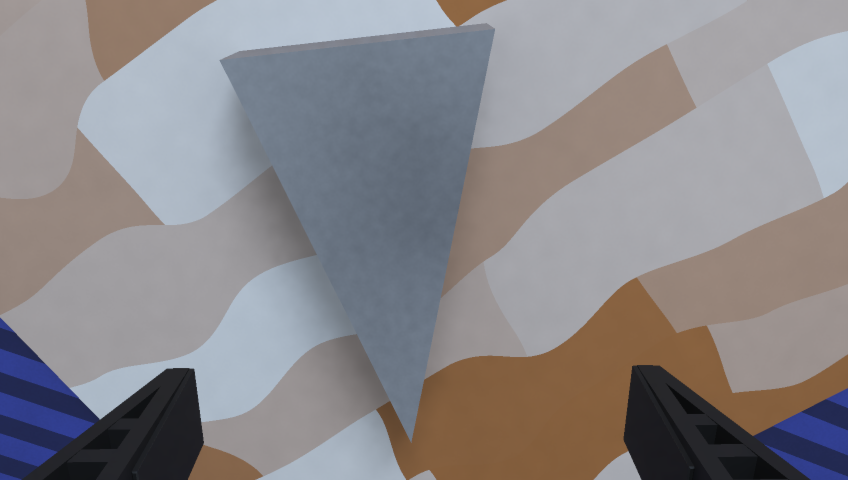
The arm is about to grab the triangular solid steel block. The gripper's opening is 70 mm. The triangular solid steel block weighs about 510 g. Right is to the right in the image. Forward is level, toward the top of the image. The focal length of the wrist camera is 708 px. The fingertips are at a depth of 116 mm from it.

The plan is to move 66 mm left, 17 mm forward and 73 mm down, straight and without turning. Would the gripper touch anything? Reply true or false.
true

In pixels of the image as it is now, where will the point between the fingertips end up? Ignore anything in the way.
[148, 181]

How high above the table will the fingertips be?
11 mm
